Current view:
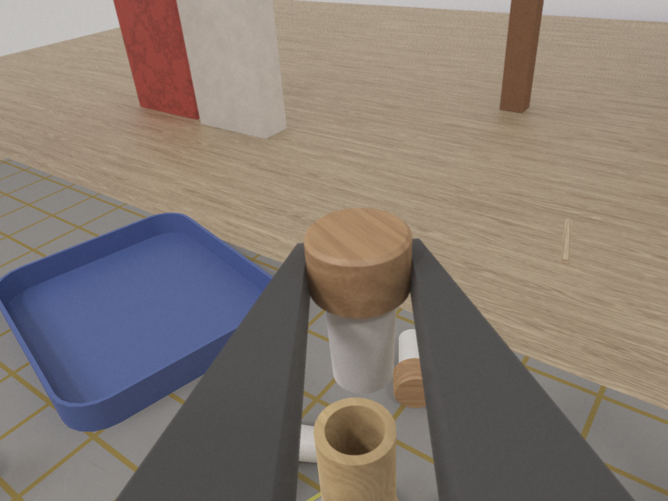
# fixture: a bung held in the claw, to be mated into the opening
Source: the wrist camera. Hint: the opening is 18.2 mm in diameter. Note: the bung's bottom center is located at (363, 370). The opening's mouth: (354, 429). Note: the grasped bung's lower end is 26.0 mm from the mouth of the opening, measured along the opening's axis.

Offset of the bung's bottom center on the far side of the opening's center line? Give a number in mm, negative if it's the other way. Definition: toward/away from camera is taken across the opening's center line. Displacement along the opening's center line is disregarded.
-1.8
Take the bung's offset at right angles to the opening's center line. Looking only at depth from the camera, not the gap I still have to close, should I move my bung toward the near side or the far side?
Toward the far side.
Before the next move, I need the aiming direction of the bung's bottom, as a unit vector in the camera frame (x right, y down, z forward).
[0.06, 0.84, 0.55]
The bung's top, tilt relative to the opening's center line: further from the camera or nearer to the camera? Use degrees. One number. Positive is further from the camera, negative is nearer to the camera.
0.0
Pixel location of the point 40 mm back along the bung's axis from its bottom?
(358, 245)
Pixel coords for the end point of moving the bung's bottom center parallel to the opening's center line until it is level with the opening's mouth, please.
(365, 433)
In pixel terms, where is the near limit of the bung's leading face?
(364, 393)
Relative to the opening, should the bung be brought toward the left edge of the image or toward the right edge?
It should be brought toward the left edge.
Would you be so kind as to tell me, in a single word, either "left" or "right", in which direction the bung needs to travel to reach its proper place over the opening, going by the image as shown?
left
